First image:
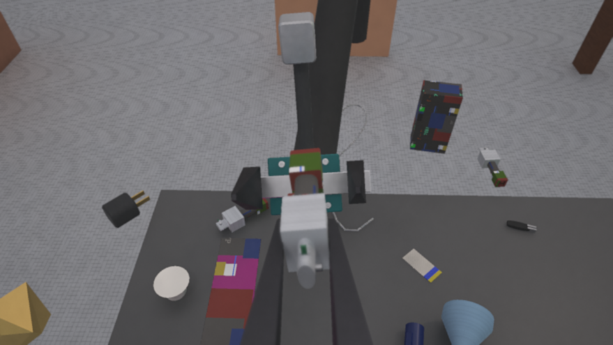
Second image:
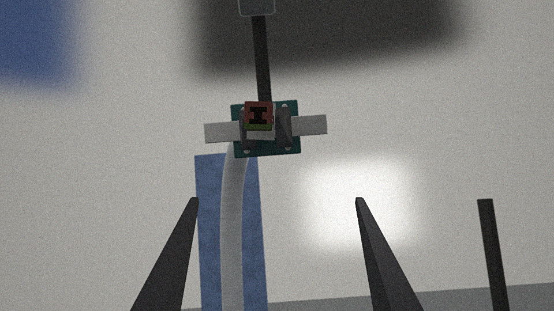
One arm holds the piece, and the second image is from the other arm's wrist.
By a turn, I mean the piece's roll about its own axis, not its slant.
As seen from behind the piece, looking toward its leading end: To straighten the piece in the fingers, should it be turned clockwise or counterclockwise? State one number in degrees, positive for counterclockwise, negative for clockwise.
-6.4
